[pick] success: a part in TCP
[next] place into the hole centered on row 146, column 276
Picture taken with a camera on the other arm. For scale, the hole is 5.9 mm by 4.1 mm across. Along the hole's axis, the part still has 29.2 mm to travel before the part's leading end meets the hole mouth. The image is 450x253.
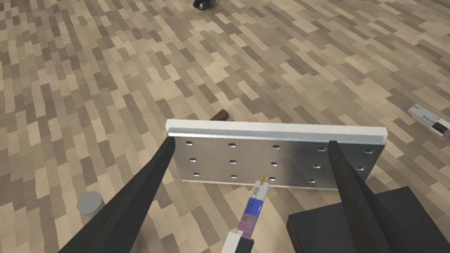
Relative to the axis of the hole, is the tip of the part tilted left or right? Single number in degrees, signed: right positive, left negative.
16

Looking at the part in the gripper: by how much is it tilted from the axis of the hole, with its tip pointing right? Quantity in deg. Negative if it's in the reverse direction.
16

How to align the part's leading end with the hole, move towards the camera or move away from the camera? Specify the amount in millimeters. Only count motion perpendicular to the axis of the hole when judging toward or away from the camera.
Away, 4.2 mm

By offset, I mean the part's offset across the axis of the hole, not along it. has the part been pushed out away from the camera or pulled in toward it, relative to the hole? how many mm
pulled in toward the camera, 4.2 mm

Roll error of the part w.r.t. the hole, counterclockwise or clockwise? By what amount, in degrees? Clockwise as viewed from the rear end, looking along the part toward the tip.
Unclear from this view: somewhere between 29° clockwise and 26° counterclockwise. A closer look or another angle would help.

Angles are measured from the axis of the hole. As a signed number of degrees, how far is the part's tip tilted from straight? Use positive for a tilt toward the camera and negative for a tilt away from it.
-5°

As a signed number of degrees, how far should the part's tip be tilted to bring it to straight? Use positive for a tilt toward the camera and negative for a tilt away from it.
+5°

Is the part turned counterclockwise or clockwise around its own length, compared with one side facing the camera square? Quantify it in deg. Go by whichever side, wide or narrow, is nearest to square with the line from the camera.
Hard to tell from this view: somewhere between 13° clockwise and 42° counterclockwise. I'd look again from closer, or from another side.

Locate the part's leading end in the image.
[265, 176]

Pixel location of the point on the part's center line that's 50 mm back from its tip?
[241, 240]

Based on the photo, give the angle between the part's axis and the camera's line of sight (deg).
55°

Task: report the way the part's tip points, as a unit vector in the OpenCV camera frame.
[0.38, -0.67, 0.64]

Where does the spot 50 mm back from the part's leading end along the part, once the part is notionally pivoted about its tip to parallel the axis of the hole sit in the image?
[264, 248]

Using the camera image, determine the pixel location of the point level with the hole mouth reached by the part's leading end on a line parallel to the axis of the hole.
[265, 143]
